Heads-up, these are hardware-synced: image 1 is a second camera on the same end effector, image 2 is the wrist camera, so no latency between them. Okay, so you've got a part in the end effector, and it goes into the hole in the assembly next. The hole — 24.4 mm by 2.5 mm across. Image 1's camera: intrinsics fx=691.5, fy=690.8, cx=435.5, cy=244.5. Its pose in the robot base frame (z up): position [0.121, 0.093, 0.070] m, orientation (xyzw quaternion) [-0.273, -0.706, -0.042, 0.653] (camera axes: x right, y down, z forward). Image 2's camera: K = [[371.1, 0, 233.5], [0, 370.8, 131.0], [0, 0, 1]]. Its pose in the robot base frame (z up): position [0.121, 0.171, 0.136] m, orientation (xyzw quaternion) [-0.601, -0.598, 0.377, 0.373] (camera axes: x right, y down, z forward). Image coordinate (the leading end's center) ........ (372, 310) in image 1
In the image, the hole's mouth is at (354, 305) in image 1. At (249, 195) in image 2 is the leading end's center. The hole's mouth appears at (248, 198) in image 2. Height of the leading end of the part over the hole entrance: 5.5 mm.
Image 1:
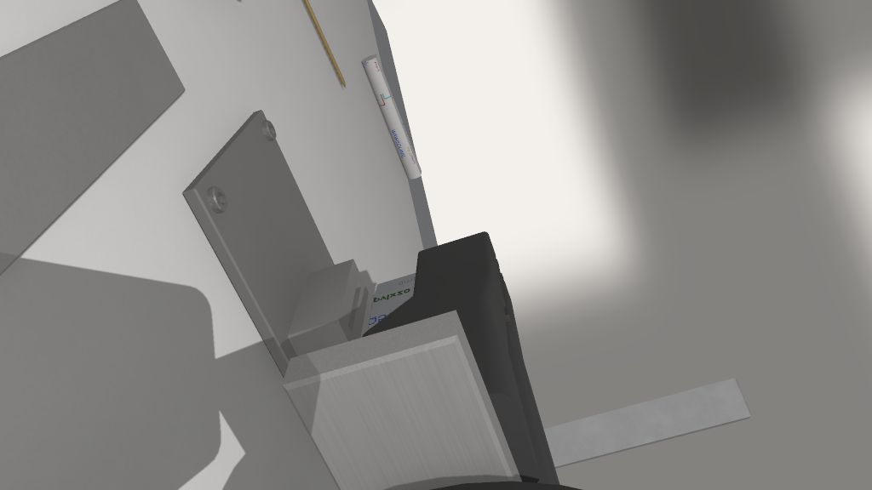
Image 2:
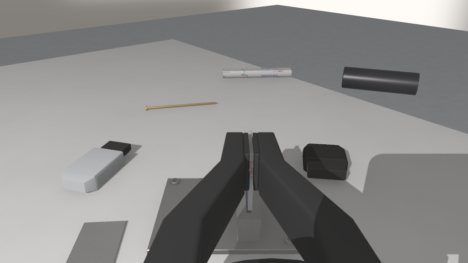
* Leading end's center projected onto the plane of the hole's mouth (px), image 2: (248, 204)
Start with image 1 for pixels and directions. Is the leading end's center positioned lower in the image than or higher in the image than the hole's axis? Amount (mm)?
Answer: 2.8 mm lower
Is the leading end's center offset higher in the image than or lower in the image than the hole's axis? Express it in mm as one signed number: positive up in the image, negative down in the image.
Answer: -2.8
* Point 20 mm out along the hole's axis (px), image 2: (248, 166)
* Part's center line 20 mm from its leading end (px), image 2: (249, 162)
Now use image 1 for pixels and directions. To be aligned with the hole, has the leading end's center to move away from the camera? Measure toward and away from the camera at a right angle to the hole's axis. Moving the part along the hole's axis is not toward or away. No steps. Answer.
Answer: Yes
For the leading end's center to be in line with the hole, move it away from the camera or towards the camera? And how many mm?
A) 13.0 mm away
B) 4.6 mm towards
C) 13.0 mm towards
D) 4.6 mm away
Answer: D
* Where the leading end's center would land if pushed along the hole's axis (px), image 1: (353, 316)
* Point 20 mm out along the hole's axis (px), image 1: (423, 284)
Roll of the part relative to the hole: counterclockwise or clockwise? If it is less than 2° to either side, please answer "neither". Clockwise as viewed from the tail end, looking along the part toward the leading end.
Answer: neither
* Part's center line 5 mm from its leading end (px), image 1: (390, 305)
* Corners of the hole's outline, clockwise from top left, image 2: (245, 185), (249, 185), (251, 213), (246, 213)
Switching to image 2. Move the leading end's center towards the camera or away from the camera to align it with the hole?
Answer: Away
